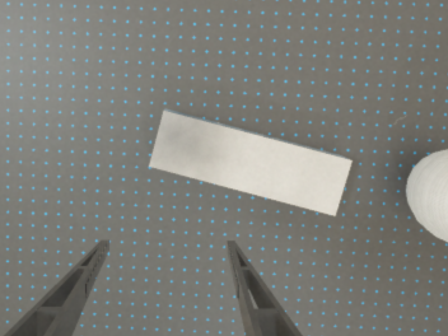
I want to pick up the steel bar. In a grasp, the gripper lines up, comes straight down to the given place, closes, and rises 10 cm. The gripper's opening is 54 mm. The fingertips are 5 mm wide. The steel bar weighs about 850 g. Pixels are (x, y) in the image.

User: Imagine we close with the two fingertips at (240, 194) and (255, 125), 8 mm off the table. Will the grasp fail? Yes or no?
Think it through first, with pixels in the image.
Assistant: Way in: clear.
The fingers overlap it by 11 mm from their tips.
Width at the pads: 42 mm
Once gripped, the pads press on it head-on.
Weight: about 850 g
Center of mass: (247, 160), 1 mm horizontally from the middle of where it's gripped
The pads can hold that.
Answer: No
